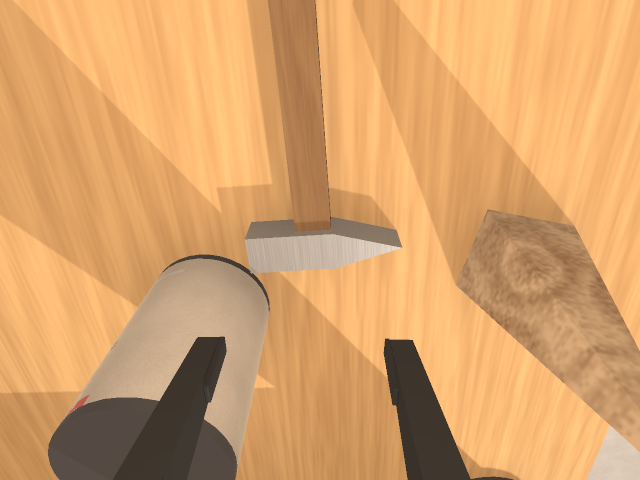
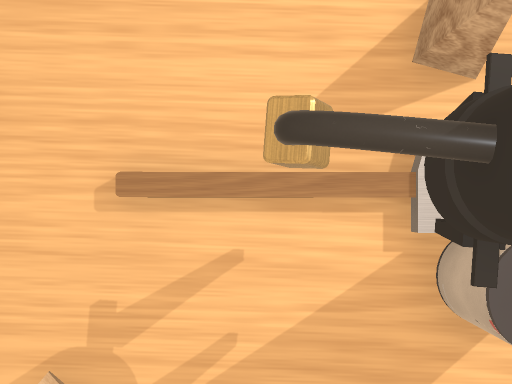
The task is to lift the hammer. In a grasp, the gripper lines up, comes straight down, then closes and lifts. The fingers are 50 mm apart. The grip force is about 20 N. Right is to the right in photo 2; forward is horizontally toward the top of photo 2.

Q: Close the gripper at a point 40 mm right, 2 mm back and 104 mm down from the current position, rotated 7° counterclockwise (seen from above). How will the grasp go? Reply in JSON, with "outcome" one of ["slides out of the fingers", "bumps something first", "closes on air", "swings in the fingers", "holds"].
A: {"outcome": "bumps something first"}
